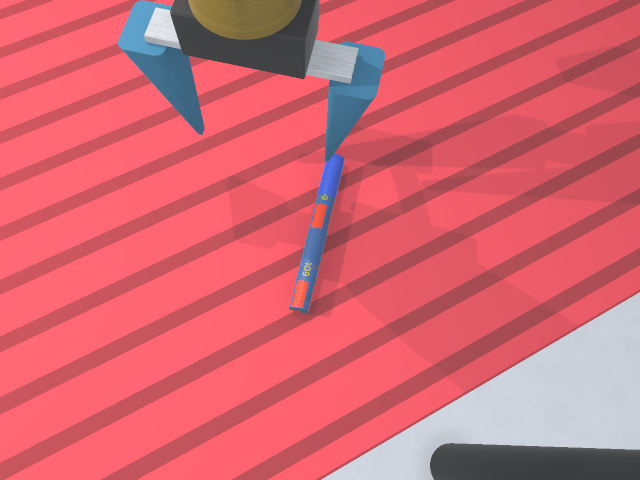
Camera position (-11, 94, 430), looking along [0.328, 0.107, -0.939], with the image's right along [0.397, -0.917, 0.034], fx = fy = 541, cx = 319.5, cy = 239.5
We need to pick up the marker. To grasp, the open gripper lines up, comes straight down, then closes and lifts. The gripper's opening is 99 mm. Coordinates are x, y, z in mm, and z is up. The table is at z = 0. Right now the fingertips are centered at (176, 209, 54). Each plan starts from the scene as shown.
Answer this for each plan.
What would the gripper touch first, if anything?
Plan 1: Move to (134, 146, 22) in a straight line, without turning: Nothing
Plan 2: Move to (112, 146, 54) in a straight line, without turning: Nothing
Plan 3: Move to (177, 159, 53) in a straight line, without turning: Nothing
